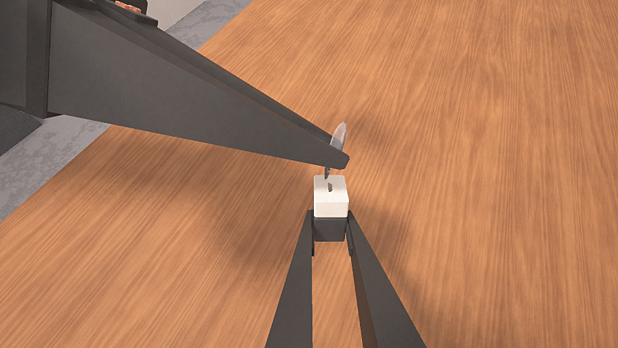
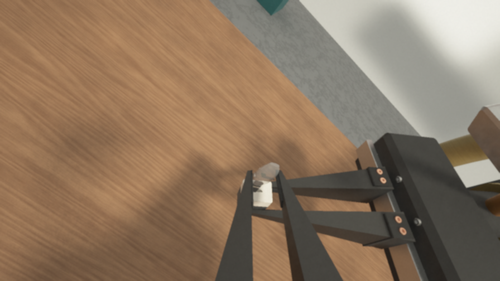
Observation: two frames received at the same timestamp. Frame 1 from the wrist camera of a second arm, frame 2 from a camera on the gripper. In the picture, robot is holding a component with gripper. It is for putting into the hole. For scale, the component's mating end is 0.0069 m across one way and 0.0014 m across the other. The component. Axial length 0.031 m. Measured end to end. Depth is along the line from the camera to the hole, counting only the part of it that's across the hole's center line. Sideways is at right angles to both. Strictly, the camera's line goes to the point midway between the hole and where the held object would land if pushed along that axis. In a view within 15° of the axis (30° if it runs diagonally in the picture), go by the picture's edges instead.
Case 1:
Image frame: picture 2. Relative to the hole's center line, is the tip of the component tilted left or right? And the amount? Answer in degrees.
left, 8 degrees
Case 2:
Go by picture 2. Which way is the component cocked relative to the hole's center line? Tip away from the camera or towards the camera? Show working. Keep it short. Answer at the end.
If it were straight, the component would be seen about 25° from end-on
It's seen about 42° from end-on
Its back end leans 42 - 25 = 17° away from the camera, so its tip points towards the camera
=> towards
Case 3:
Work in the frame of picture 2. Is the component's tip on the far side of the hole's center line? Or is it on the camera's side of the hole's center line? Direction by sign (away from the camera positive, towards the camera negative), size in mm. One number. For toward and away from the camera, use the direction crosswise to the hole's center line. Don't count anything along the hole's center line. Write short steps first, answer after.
Picture 2: tip at [251, 190], hole at [257, 190]
Picture 1: tip at [325, 174], hole at [330, 187]
Let g be the gap along the axis, d the offset away from picture 2's camera, and s the offset to the right in picture 2
s ≈ -3.9 mm
In picture 2 it looks -2.7 mm out along the axis: 0.43 g + 0.9 d + 0.03 s = -2.7
In picture 1 it looks 6.1 mm out along the axis: 0.79 g - 0.25 d - 0.56 s = 6.1
Solving: g = 3.5 mm, d = -4.6 mm
=> -4.6
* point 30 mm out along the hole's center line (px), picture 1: [333, 131]
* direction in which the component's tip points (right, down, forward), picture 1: [-0.19, 0.63, 0.76]
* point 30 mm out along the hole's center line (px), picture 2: [269, 172]
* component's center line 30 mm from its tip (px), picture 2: [273, 165]
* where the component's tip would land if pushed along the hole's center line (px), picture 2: [249, 192]
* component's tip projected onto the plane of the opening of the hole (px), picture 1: [325, 180]
